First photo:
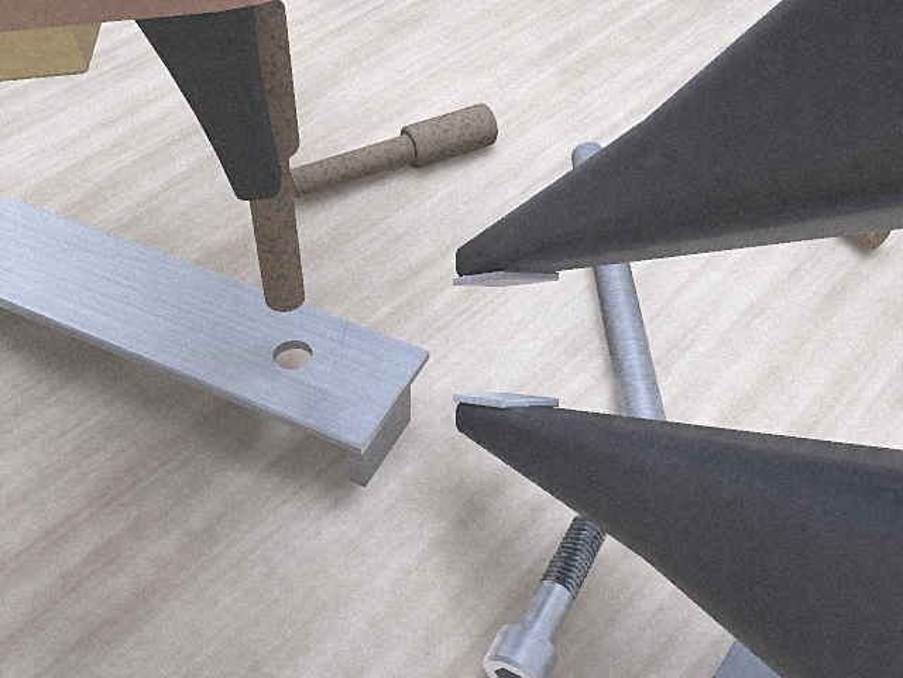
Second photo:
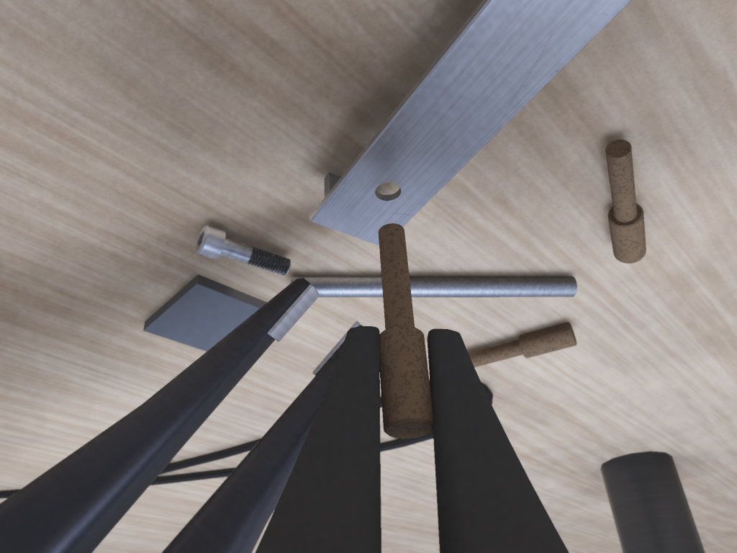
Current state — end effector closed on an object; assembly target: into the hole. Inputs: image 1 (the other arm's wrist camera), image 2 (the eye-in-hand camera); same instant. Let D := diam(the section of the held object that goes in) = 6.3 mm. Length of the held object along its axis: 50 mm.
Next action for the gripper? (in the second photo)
It's lined up and straight, so push it straight in.
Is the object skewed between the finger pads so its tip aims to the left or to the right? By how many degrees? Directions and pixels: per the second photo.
left, 3°
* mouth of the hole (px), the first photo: (292, 354)
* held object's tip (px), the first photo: (285, 298)
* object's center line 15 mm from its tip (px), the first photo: (274, 224)
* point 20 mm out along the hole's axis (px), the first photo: (280, 264)
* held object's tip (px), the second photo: (391, 231)
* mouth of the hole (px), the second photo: (388, 191)
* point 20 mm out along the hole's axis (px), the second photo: (393, 254)
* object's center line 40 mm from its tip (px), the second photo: (405, 384)
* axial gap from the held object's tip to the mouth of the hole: 13 mm
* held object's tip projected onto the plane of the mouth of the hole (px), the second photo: (387, 191)
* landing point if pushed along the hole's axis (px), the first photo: (292, 355)
